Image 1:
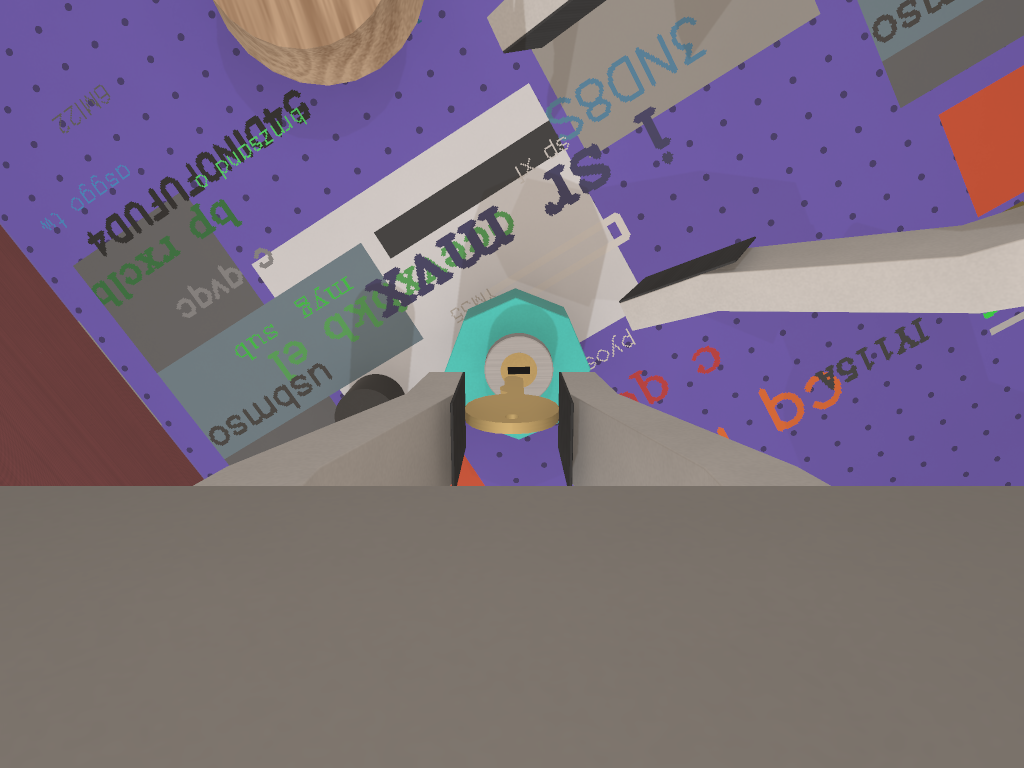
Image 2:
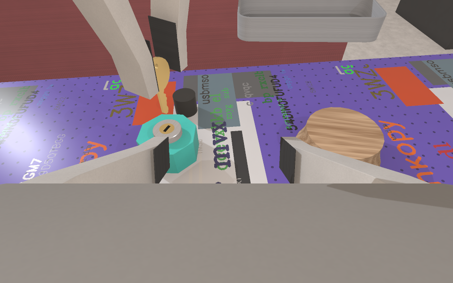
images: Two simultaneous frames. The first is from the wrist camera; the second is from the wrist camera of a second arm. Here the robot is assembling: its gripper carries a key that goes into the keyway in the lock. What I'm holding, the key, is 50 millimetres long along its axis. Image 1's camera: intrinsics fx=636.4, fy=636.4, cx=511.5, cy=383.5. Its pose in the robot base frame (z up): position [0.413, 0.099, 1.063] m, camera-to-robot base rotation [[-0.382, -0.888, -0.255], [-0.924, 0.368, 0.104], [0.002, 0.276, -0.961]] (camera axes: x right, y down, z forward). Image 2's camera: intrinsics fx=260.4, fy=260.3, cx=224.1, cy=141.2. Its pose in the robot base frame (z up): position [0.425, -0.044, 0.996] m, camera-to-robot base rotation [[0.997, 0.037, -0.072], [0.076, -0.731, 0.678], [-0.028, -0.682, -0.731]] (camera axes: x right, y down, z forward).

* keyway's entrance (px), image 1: x=518, y=370
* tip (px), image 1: x=511, y=378
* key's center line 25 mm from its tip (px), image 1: x=511, y=400
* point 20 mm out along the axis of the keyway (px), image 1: x=519, y=385
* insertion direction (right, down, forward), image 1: [0.00, -0.28, 0.96]
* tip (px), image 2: x=166, y=112
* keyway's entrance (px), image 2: x=166, y=128
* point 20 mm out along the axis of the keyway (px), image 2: x=162, y=111
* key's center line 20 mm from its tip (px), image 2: x=161, y=93
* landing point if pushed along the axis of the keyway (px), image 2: x=170, y=127
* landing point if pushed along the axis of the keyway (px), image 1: x=511, y=366
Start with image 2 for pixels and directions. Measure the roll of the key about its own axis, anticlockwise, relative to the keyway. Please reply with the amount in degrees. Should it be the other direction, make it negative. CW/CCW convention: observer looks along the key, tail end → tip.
-1
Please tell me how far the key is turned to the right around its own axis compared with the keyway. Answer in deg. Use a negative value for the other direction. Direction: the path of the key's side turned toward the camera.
-1
